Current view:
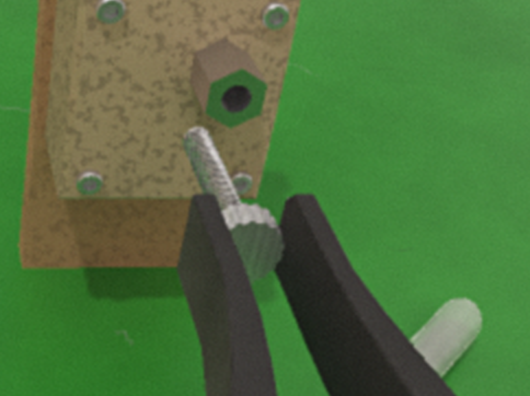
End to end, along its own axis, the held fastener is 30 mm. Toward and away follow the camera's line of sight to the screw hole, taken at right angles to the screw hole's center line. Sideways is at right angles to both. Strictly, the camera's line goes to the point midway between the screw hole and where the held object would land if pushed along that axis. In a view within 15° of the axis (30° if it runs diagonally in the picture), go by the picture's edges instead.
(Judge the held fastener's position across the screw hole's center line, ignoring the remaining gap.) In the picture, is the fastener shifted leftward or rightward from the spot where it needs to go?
It's shifted leftward.
